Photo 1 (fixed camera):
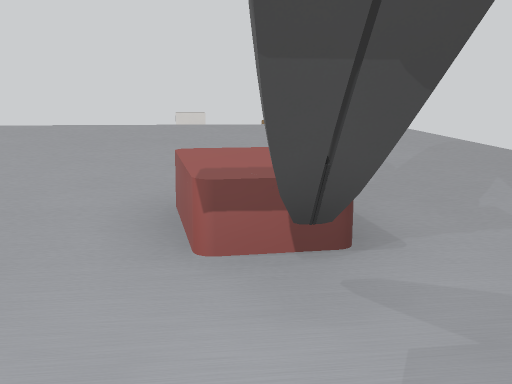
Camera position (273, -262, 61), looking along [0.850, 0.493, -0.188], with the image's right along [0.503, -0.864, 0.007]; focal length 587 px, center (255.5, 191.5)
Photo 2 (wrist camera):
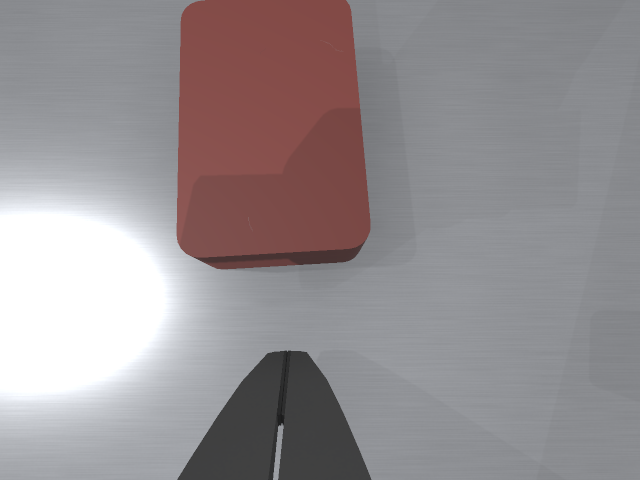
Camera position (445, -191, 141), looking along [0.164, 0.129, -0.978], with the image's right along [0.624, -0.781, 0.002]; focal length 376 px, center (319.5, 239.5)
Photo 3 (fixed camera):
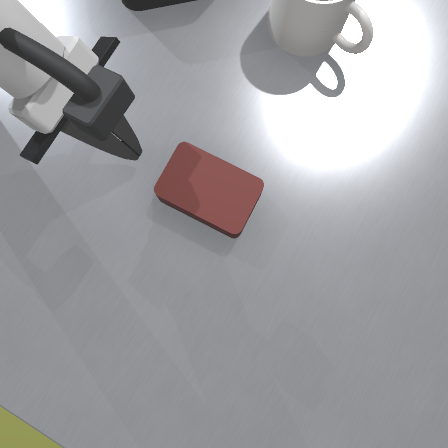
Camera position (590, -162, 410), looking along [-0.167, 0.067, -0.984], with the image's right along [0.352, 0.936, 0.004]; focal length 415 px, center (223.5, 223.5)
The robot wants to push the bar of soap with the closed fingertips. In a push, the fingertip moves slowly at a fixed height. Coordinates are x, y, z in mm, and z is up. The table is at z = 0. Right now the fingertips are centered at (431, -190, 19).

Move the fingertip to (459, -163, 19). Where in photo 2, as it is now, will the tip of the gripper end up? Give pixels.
(280, 233)

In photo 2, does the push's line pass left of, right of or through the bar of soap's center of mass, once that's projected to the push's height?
Through it

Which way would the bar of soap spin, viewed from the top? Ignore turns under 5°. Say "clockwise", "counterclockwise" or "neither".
neither

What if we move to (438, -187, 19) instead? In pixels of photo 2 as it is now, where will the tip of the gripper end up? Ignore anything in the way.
(296, 330)
